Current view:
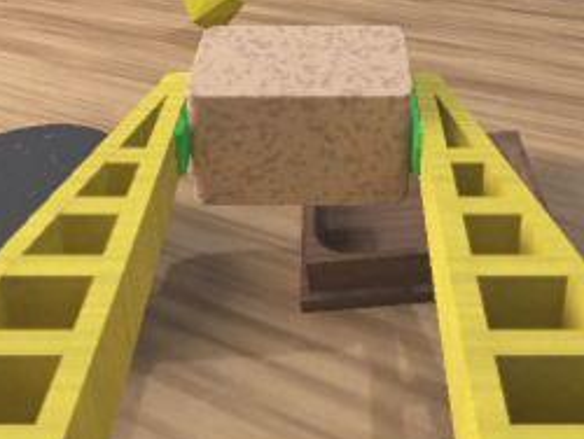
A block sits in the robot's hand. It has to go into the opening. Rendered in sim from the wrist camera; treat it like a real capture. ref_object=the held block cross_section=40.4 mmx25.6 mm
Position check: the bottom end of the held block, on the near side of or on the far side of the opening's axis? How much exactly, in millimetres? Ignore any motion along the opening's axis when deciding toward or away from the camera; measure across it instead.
13.1 mm to the near side
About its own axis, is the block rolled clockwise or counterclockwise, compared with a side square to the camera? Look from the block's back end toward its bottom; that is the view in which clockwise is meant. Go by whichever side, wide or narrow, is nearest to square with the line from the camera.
Clockwise
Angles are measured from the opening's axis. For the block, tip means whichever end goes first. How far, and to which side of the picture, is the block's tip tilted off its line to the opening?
5° to the left
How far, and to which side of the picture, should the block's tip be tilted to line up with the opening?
5° to the right
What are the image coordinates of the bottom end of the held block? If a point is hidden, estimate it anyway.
(303, 161)
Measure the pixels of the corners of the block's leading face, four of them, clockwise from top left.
(213, 122), (399, 122), (409, 206), (192, 206)
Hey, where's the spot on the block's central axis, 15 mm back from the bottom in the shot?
(302, 98)
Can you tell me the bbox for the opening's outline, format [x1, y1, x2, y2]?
[323, 140, 538, 248]
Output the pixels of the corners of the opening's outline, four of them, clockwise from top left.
(323, 156), (505, 140), (538, 230), (323, 248)
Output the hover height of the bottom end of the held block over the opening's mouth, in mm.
21.0
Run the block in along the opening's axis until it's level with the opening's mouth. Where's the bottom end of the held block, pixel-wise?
(314, 242)
